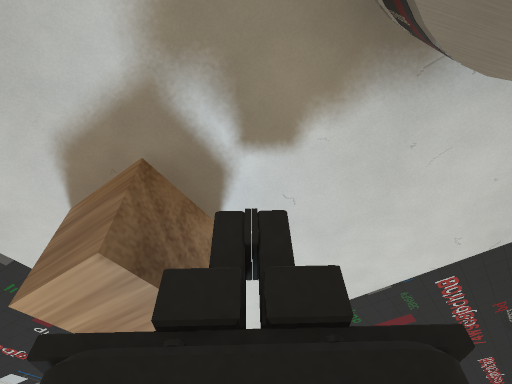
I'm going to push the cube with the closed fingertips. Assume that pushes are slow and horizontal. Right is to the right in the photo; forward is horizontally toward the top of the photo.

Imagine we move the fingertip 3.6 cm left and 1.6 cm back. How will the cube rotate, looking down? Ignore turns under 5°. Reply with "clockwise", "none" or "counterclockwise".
none
